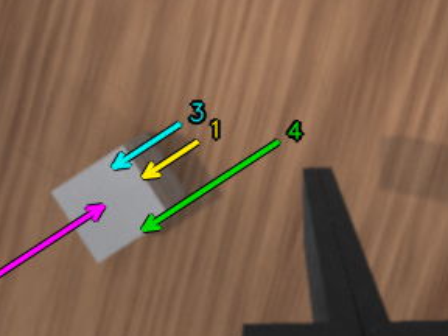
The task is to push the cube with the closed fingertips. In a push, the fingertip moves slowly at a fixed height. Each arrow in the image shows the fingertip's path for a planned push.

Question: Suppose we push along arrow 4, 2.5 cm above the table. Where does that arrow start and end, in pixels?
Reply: From [277, 142] to [144, 228]

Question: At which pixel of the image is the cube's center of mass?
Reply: [124, 191]

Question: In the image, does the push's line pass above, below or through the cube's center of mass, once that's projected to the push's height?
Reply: Below it

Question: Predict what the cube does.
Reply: It slides, and turns clockwise by about 30° (seen from above).
